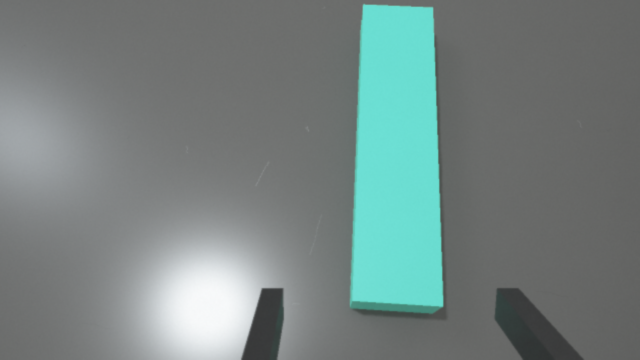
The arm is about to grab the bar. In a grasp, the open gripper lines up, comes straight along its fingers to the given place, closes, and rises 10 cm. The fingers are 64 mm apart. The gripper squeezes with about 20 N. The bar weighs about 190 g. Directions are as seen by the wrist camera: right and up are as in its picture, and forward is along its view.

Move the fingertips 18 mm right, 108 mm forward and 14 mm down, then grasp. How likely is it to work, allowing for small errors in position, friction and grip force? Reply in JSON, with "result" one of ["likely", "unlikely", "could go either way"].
{"result": "likely"}

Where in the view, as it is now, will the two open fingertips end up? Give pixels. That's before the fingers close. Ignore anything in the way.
(333, 277) and (455, 277)

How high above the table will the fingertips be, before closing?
10 mm
